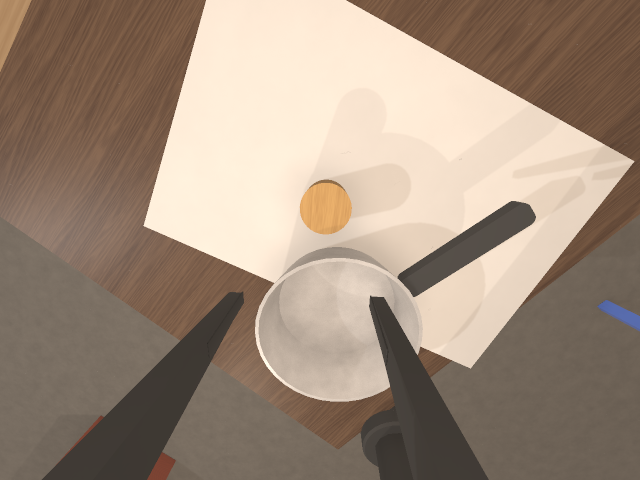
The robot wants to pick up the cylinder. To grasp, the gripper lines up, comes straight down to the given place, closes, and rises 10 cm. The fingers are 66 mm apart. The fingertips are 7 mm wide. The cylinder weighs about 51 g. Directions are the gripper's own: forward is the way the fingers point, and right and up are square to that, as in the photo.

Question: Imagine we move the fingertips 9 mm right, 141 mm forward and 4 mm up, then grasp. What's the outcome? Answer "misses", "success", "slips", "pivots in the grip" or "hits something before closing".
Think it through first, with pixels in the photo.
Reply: Open fingertips: (294, 227) and (358, 228)
Their height above the table: 22 mm
Way in: clear.
The fingers overlap it by 25 mm from their tips.
They meet a corner or a slope.
That's too steep for friction to hold.
Answer: slips

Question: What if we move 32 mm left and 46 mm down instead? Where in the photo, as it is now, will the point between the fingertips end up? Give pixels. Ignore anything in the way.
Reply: (250, 368)

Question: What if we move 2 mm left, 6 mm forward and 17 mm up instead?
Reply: (304, 263)

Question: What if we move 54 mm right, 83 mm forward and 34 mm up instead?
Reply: (383, 209)

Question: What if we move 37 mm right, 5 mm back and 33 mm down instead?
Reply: (374, 361)
